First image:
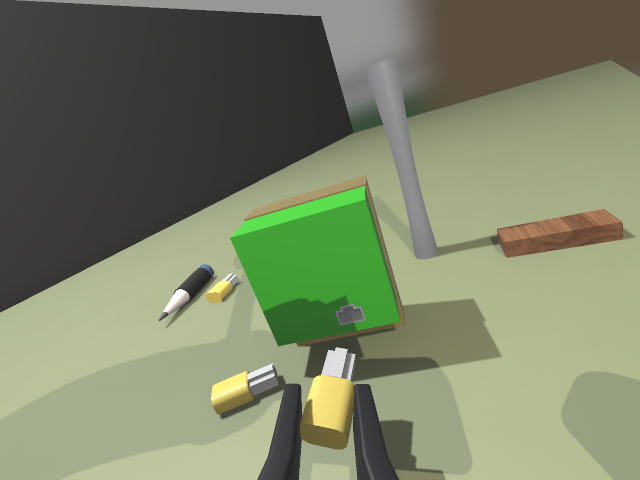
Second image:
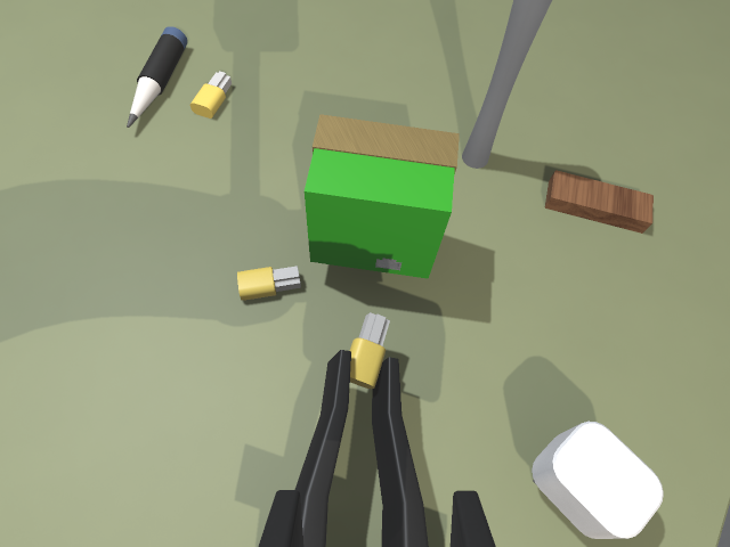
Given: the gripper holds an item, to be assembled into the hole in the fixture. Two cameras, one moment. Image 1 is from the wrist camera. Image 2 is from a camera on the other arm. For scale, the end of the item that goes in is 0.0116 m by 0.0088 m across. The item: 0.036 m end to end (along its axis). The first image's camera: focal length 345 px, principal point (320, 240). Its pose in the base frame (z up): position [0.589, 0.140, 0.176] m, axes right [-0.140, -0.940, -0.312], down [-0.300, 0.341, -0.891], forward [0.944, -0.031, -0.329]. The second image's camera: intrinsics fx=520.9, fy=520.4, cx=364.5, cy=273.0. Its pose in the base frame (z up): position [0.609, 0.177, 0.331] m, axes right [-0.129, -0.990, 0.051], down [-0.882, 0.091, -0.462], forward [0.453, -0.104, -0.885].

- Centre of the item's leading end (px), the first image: (341, 357)
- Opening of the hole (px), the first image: (350, 315)
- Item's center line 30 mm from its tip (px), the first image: (326, 421)
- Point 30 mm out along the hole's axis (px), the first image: (348, 355)
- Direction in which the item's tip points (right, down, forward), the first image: [0.24, -0.47, 0.85]
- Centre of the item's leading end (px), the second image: (378, 317)
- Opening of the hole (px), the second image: (388, 264)
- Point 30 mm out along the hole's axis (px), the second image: (382, 313)
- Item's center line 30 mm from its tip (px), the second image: (361, 371)
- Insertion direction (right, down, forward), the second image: [0.13, -0.88, 0.46]
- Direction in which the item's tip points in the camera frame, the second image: [0.29, -0.87, 0.39]
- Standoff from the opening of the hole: 34 mm
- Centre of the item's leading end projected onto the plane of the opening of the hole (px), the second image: (385, 261)
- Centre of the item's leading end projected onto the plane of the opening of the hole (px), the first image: (345, 311)
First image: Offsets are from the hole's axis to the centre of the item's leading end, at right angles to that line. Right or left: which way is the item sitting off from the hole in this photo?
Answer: left
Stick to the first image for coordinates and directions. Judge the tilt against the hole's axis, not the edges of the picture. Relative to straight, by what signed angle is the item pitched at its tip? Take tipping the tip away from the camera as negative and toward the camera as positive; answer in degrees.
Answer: +7°
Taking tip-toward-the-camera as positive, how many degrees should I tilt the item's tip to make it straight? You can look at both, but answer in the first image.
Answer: -7 degrees
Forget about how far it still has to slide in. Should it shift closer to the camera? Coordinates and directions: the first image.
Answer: No
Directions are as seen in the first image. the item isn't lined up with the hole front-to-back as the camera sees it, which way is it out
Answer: forward, toward the camera
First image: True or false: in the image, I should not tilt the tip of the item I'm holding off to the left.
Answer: False
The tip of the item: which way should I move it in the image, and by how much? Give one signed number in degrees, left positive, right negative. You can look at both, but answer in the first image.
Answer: 7°
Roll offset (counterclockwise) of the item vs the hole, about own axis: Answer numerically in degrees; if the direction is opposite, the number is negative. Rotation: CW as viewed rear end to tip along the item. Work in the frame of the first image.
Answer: -18
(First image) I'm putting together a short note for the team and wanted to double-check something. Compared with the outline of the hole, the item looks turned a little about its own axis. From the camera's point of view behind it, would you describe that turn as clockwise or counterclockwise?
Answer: Clockwise
